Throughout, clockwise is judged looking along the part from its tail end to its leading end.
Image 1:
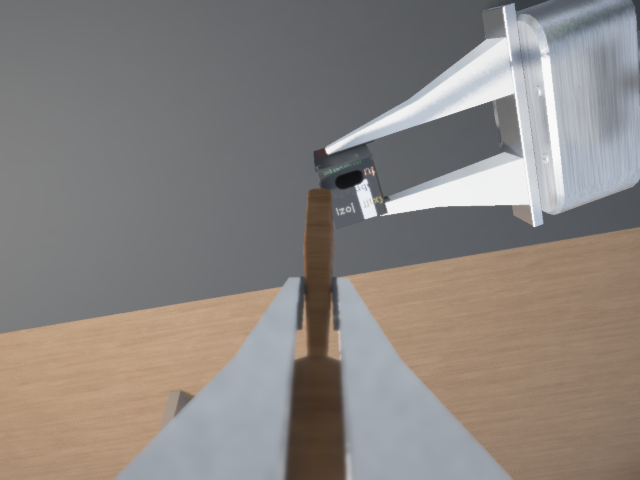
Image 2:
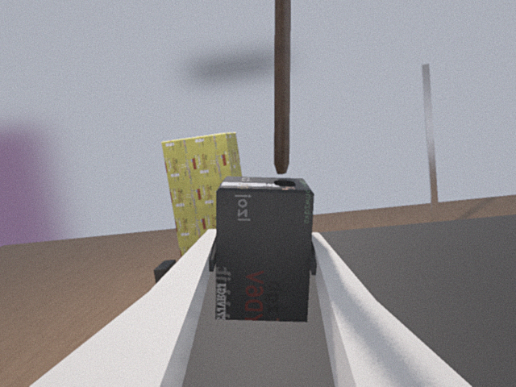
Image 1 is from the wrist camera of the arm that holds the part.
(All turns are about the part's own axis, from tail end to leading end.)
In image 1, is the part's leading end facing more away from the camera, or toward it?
Away
